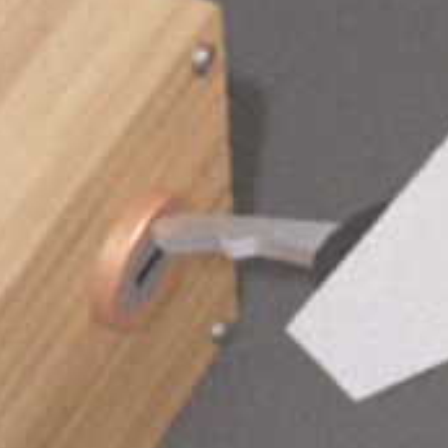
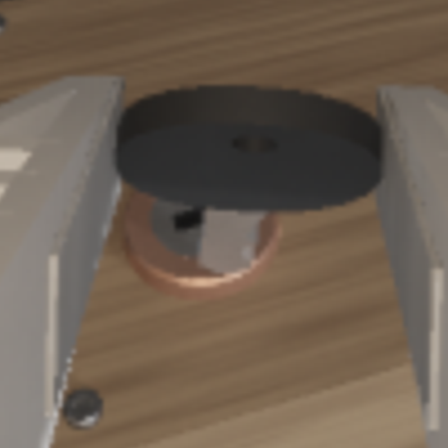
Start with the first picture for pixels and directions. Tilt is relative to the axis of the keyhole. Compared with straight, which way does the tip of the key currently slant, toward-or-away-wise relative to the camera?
Away from the camera
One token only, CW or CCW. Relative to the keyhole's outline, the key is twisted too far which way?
CW
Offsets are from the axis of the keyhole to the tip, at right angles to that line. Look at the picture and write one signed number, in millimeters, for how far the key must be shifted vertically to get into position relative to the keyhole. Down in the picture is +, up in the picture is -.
+3.9 mm
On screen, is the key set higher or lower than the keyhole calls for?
higher
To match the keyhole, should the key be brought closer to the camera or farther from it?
Farther
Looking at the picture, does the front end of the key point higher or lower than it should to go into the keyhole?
lower
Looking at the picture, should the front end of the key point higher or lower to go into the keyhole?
higher
